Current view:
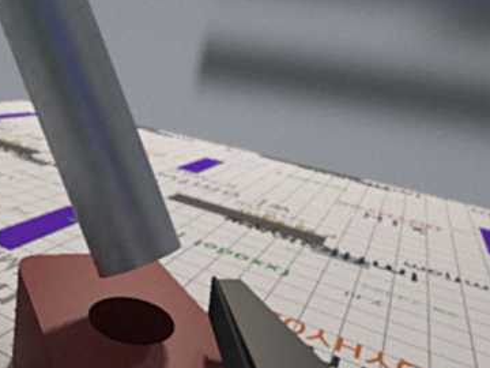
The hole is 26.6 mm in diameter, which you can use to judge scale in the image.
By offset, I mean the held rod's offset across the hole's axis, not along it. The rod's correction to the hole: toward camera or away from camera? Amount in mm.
Toward camera, 5.9 mm.
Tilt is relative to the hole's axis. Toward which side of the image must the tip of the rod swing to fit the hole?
Left
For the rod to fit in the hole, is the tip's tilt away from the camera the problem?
No
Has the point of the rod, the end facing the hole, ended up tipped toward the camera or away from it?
Toward the camera
